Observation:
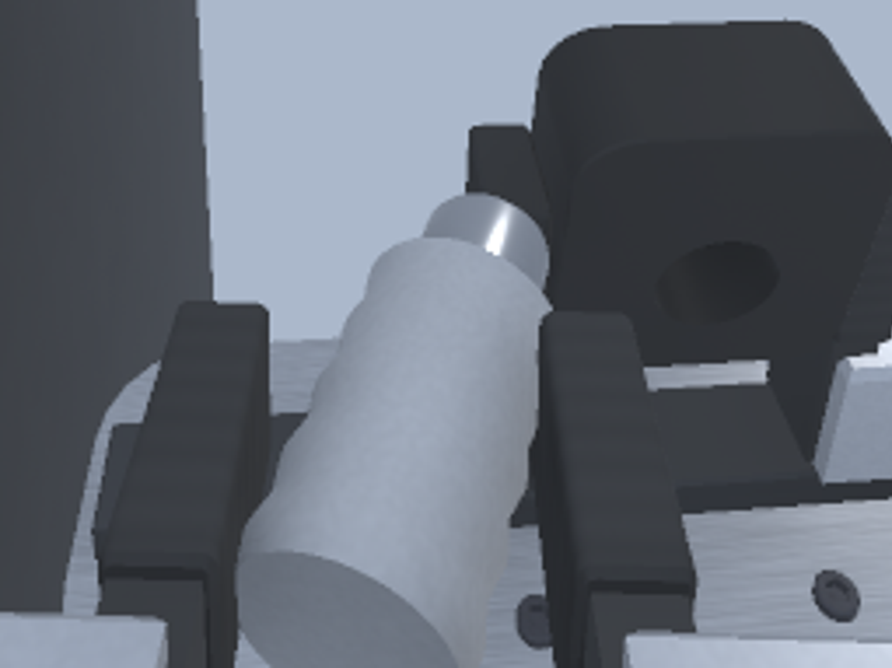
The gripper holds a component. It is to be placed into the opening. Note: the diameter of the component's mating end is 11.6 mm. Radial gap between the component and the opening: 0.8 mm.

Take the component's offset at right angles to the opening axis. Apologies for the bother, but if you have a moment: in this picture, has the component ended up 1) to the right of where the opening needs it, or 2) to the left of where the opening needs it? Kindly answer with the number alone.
2

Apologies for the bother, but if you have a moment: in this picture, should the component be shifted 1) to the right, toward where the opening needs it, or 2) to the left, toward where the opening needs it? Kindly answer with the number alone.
1

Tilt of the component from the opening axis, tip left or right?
right

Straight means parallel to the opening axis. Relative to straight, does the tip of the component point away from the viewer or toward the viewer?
away

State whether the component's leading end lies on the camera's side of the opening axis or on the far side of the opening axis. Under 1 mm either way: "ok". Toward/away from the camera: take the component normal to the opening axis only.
camera's side

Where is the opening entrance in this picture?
(717, 284)

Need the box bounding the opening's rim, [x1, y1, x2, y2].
[654, 241, 779, 324]

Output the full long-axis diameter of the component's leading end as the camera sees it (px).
122 px

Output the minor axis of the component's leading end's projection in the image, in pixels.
86 px

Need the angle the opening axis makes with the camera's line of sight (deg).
56.7 deg

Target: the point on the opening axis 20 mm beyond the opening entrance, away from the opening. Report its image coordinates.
(795, 486)

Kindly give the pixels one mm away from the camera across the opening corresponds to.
6.0

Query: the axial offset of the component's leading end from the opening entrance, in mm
3.9 mm

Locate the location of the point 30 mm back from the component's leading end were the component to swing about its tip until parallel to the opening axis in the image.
(555, 620)

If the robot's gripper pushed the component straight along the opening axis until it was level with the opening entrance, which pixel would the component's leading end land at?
(482, 207)

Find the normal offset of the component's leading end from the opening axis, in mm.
28.7 mm
